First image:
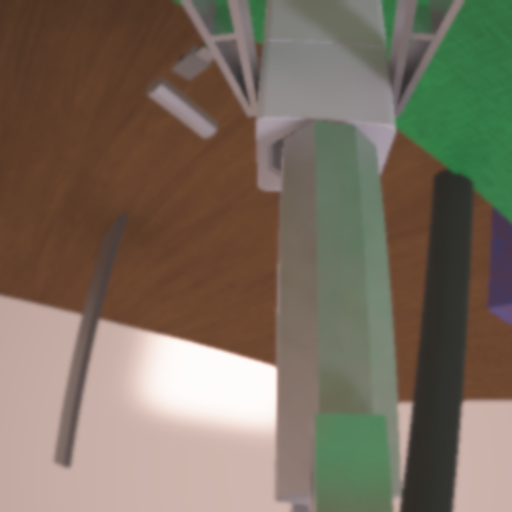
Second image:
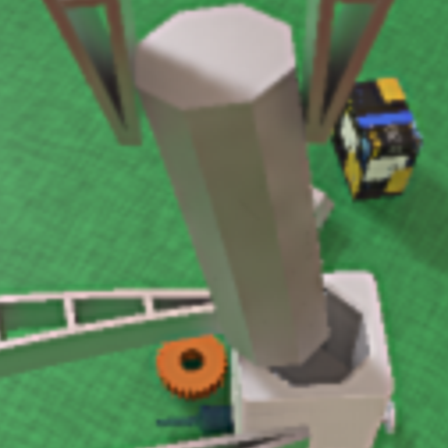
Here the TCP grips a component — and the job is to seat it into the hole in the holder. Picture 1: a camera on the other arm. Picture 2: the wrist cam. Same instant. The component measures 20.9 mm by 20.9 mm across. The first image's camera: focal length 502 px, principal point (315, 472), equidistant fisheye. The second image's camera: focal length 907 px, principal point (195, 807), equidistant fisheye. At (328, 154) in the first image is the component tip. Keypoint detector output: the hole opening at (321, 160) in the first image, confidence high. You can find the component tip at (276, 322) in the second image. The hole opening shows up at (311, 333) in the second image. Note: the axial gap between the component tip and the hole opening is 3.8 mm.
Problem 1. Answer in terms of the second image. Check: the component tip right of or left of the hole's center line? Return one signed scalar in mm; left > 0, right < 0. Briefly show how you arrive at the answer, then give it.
Leading end at (276, 322), hole at (311, 333)
Gap along the axis ≈ 3.8 mm
Pushed straight in, it lands at (275, 331)
Its miss has a component of 35.4 px left
Scale that way ≈ 4.79 px/mm
Offset = 35.4 / 4.79 = 7.4 mm
=> 7.4
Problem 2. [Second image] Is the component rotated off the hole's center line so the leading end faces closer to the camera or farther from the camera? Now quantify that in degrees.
Farther, 2°
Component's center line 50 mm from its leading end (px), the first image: (333, 344)
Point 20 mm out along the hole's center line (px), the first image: (321, 226)
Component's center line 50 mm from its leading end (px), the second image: (243, 176)
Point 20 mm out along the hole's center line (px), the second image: (319, 283)
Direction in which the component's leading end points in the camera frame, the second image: [0.18, -0.01, 0.98]
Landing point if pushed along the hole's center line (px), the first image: (327, 142)
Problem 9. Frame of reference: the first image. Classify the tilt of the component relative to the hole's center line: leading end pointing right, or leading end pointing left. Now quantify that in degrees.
Left, 1°
